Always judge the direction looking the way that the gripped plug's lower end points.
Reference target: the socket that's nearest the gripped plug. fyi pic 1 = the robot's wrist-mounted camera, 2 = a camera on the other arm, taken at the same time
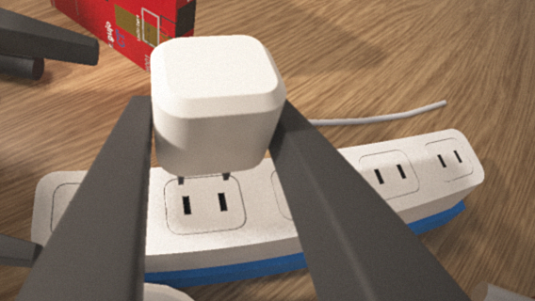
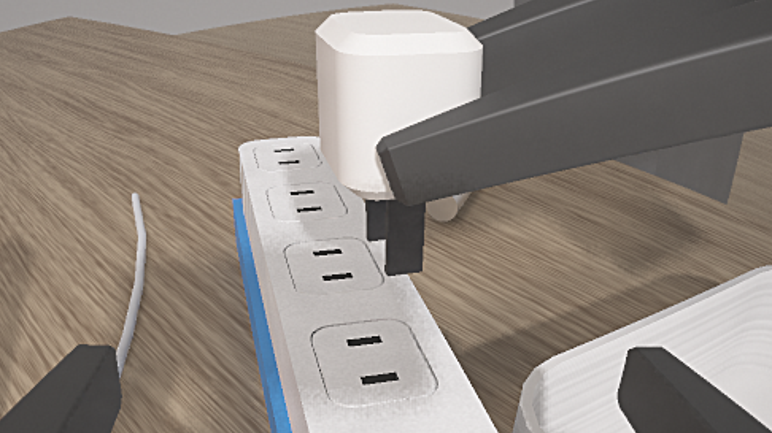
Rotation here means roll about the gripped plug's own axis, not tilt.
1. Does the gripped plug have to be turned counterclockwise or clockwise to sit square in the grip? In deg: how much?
Clockwise, 6°

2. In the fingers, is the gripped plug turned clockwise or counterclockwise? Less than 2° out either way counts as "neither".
Counterclockwise
